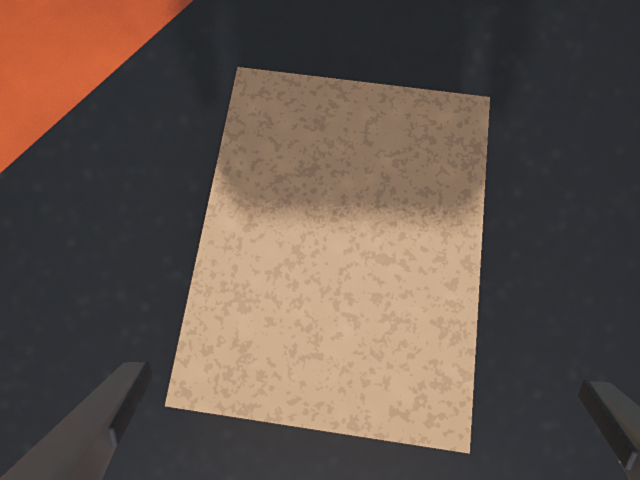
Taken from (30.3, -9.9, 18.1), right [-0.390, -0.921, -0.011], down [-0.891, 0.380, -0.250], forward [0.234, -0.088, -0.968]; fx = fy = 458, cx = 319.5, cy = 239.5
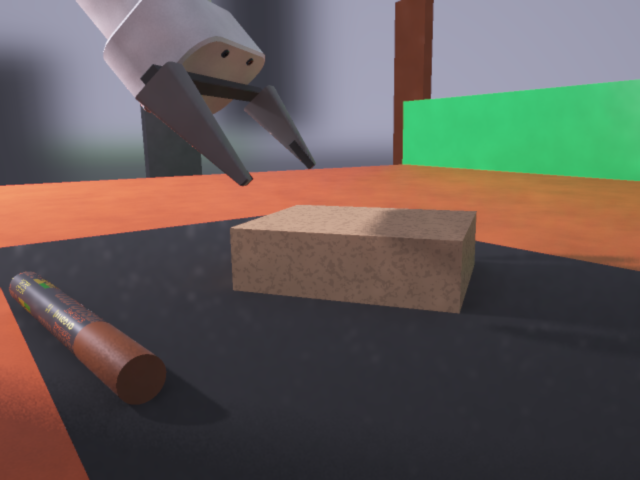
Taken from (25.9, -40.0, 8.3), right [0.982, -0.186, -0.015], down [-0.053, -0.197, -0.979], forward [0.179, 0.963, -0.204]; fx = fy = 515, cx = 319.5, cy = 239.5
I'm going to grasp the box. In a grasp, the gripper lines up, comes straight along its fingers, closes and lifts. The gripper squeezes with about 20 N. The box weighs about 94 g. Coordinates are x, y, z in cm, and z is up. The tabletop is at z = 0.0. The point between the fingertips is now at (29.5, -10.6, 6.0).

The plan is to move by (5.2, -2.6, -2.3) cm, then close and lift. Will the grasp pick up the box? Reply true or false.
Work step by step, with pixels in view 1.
Open fingertips: (203, 188) and (528, 199)
Their height above the table: 3.7 cm
Way in: clear.
Between the pads: nothing. They close 0.1 cm short of it.
Answer: false

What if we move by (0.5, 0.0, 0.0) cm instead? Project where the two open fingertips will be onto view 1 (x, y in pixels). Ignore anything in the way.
(146, 351) and (570, 369)

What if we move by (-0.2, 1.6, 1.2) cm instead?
(65, 407) and (551, 428)

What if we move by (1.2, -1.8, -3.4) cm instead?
(228, 310) and (551, 323)
